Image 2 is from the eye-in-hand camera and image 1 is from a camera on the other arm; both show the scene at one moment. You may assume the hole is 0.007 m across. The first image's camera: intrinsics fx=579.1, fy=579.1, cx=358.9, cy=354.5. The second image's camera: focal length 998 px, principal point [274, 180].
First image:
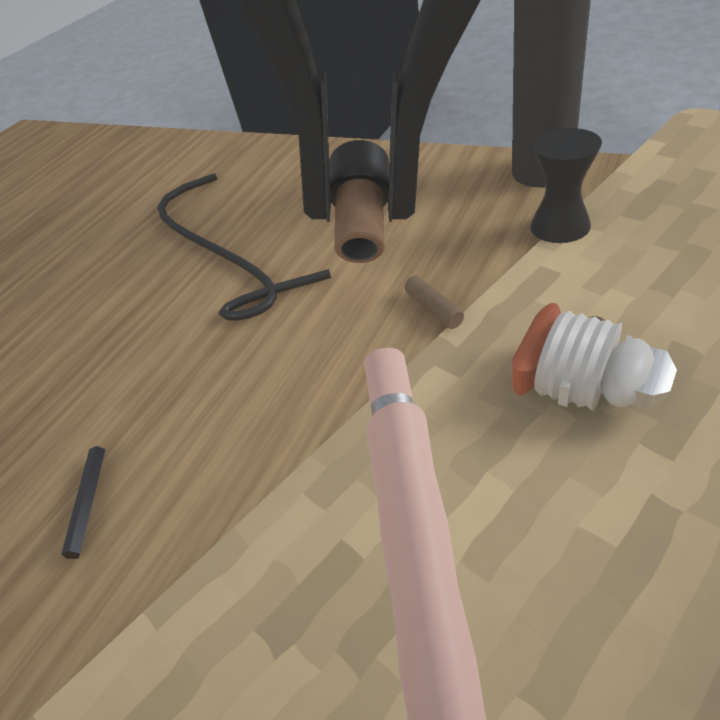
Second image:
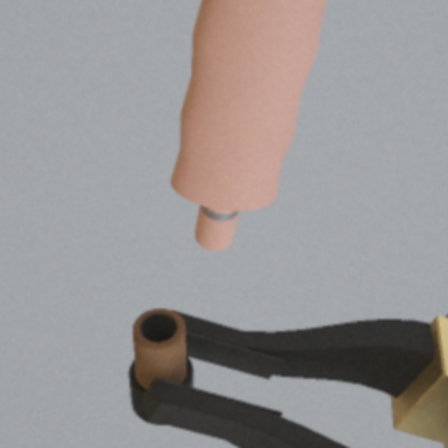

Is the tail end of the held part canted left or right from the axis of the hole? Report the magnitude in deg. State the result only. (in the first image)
Right, 7°
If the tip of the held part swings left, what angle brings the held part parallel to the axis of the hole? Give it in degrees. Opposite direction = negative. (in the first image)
-7
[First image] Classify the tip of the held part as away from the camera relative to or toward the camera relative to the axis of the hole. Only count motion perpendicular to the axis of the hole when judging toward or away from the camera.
Toward
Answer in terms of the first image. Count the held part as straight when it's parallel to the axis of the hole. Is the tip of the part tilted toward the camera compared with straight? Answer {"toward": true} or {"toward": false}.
{"toward": false}
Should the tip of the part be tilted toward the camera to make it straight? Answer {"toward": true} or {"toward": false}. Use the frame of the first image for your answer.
{"toward": true}
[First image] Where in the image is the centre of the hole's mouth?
[359, 249]
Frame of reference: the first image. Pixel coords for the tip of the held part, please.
[384, 358]
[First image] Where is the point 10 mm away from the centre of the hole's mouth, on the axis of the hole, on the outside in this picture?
[359, 290]
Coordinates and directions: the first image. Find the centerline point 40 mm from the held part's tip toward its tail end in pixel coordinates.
[429, 621]
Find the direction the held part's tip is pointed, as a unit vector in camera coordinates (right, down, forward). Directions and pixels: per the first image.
[-0.12, -0.82, 0.56]
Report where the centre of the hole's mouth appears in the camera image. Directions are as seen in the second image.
[158, 327]
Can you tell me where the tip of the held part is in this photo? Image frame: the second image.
[213, 236]
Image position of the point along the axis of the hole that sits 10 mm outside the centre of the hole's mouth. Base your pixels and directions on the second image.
[156, 293]
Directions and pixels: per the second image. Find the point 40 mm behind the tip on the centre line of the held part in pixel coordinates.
[249, 68]
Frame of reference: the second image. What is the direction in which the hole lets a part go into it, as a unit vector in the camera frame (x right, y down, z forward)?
[-0.04, 0.73, 0.68]
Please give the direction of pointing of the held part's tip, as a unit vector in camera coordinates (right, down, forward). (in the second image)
[-0.17, 0.64, 0.75]
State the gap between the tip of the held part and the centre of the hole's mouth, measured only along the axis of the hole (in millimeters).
30.3 mm
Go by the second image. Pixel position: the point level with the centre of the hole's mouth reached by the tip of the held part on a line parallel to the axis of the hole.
[213, 345]
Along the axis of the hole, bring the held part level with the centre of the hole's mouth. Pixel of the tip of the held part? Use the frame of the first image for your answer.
[380, 214]
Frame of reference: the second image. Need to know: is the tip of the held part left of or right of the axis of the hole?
Right
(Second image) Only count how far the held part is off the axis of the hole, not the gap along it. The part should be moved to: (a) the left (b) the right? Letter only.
a
